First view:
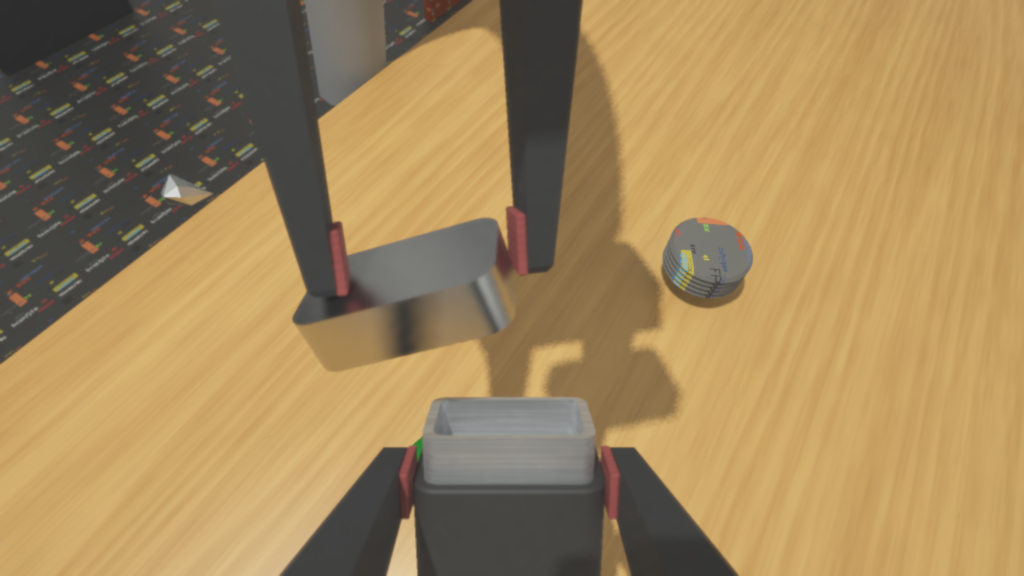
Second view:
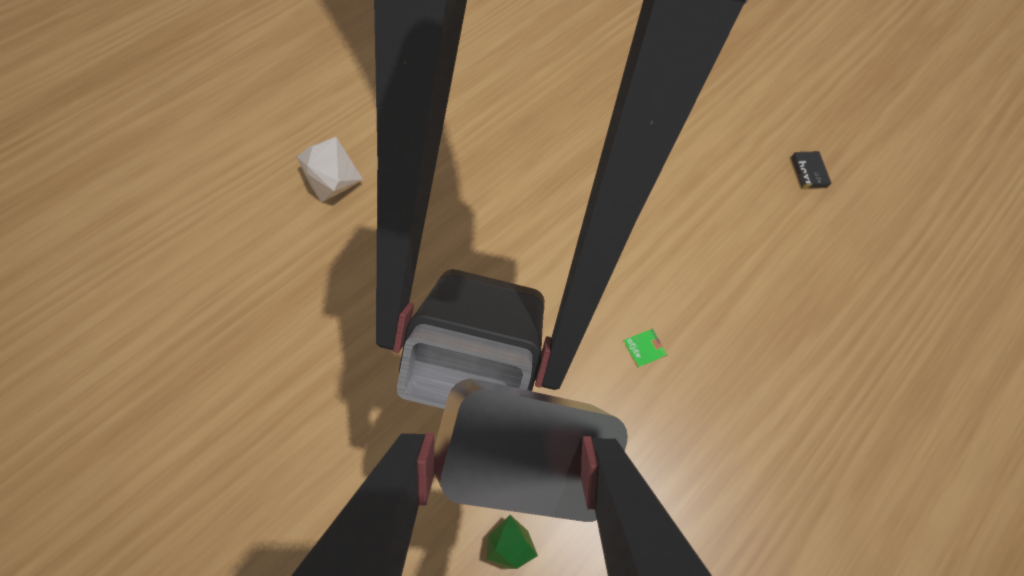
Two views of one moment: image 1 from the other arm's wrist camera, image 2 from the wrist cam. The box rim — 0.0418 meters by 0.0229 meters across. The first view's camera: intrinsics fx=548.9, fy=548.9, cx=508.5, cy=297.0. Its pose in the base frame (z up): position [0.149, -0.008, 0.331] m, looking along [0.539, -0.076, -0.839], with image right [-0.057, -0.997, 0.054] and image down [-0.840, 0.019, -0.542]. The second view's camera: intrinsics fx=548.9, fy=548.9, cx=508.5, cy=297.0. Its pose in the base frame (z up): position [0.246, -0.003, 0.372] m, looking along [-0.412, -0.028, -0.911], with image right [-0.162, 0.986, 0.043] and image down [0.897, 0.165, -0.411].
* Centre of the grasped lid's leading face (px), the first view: (422, 316)
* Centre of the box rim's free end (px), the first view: (509, 416)
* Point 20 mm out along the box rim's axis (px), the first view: (509, 341)
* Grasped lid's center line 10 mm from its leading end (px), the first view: (405, 283)
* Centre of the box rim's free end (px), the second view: (462, 382)
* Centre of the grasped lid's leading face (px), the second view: (521, 441)
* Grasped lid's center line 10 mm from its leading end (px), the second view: (533, 452)
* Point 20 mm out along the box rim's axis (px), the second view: (451, 413)
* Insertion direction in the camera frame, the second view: [0.08, -0.31, 0.95]
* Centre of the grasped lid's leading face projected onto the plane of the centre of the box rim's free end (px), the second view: (526, 395)
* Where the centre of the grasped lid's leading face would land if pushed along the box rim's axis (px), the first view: (426, 417)

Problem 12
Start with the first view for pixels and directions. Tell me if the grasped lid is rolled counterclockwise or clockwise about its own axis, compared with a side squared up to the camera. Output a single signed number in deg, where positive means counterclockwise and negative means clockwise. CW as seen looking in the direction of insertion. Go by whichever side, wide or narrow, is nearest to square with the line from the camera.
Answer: -23

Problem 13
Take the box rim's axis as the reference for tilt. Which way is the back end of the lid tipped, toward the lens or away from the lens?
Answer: Toward the lens

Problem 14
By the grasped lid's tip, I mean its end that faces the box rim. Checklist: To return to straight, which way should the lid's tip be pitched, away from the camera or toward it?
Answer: The tip should be pitched 19° toward the camera.

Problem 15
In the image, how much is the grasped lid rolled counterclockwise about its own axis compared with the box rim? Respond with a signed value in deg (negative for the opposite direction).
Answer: -4

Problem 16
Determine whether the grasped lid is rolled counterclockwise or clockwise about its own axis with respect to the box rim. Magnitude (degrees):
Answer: Clockwise, 4°

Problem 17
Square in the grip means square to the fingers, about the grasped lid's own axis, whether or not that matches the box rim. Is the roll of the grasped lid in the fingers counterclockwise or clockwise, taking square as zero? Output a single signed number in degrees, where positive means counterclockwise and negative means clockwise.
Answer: -14

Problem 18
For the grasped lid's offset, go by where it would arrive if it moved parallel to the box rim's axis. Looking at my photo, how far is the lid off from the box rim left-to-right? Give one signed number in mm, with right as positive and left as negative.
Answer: -21 mm

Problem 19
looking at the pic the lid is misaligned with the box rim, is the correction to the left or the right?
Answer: to the right
